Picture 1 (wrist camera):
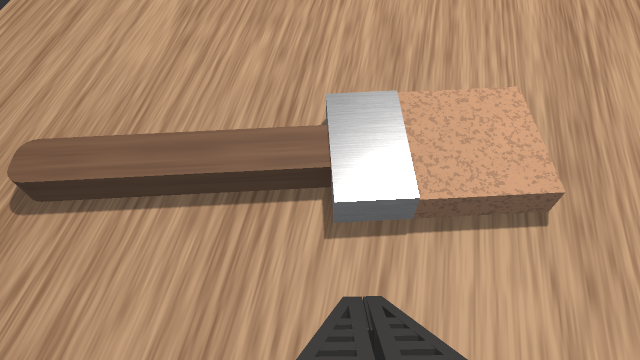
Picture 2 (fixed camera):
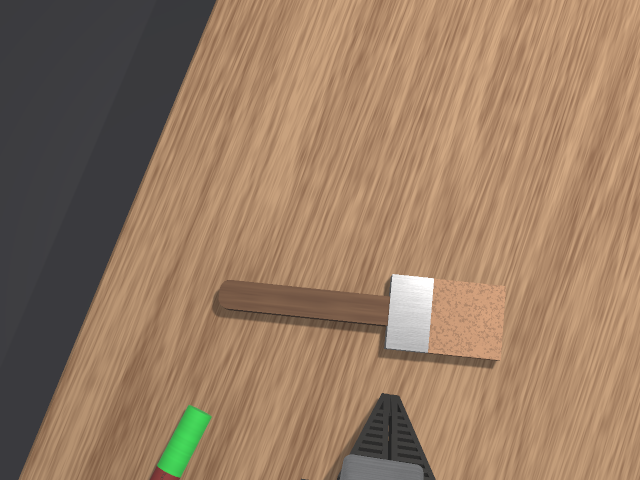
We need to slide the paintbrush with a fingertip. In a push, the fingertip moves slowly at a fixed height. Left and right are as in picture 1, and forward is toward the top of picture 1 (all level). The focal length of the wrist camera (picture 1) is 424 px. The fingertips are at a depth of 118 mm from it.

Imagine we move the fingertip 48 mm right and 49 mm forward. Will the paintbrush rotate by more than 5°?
Yes

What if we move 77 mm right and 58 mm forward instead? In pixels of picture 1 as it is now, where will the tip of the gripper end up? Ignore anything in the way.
(572, 144)

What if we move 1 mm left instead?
(358, 310)

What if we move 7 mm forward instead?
(361, 286)

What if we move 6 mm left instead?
(340, 310)
